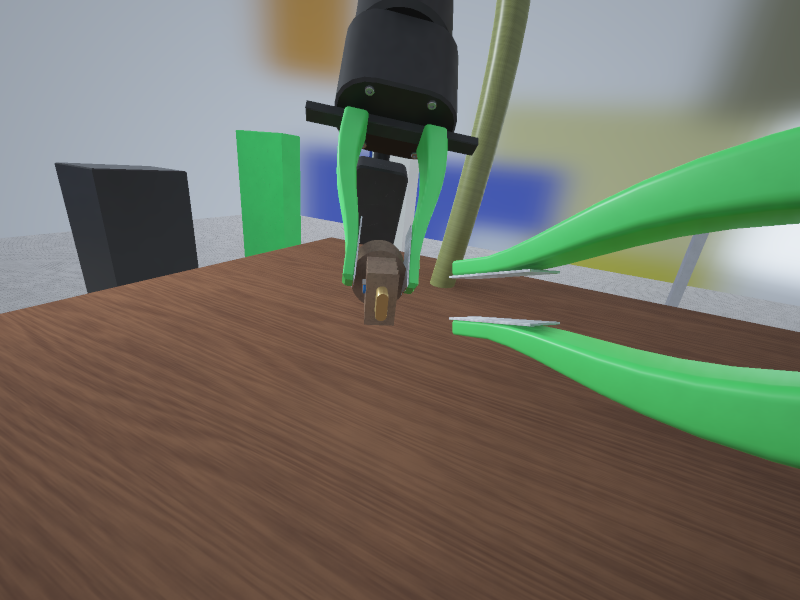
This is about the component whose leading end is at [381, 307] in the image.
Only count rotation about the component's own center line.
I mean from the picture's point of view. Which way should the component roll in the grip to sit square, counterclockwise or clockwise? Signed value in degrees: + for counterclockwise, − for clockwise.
-5
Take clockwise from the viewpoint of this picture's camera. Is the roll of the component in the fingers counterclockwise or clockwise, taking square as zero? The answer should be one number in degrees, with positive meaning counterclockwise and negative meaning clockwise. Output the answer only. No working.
5
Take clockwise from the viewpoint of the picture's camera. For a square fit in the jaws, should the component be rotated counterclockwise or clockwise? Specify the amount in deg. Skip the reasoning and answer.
5° clockwise
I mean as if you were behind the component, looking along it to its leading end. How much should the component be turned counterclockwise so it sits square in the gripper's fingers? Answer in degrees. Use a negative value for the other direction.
5
